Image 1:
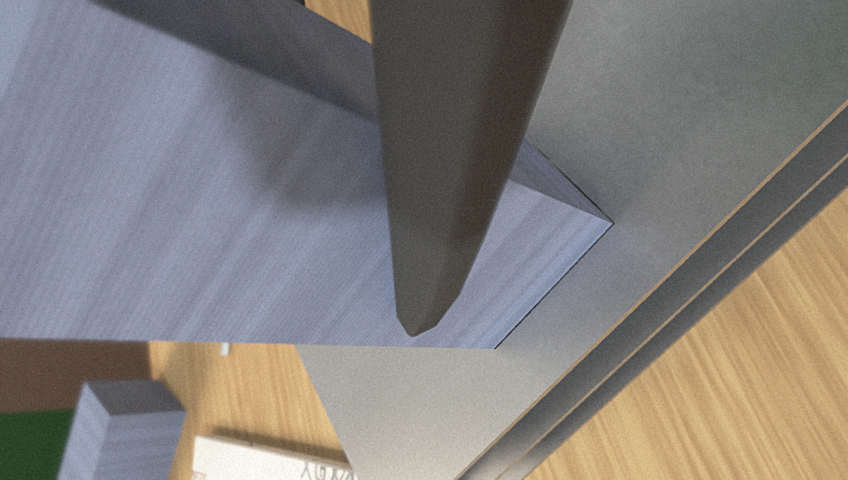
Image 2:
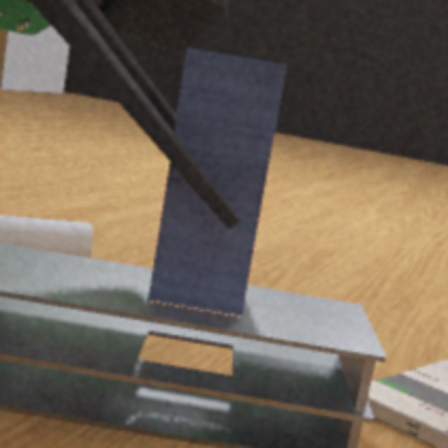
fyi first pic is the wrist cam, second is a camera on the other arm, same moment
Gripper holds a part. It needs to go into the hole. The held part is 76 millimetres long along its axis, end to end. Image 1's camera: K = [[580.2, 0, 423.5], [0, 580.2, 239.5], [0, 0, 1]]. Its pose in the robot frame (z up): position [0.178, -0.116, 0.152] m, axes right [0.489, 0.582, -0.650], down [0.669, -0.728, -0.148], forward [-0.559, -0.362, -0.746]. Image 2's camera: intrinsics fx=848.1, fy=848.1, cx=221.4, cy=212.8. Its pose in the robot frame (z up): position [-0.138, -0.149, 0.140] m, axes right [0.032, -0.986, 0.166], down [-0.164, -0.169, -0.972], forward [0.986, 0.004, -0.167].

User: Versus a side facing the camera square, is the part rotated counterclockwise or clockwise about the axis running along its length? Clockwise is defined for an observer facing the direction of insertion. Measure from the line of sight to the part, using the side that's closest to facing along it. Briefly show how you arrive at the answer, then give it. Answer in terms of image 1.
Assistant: Across its leading end, its midline runs from (450, 288) to (554, 166)
Square to the camera, that would run from (475, 309) to (523, 150)
So it's rolled about 28° clockwise
So: Clockwise
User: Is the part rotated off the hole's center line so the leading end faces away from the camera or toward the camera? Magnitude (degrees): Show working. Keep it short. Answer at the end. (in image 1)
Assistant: If it were straight, the part would be seen about 35° from end-on
It's seen about 35° from end-on
Its tail end leans 35 - 35 = 0°
So: 0°
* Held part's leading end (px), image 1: (499, 230)
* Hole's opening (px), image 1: (500, 230)
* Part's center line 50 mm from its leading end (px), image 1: (253, 157)
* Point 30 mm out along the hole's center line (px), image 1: (381, 195)
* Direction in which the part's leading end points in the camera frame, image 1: [0.65, 0.15, 0.74]
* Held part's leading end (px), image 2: (197, 295)
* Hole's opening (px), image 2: (197, 296)
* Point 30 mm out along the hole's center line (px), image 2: (212, 205)
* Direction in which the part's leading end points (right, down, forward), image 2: [-0.17, 0.97, 0.17]
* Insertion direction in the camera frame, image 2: [-0.17, 0.97, 0.17]
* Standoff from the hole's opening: 0.2 mm
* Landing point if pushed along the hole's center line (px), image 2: (197, 296)
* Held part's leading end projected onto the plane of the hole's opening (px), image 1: (500, 230)
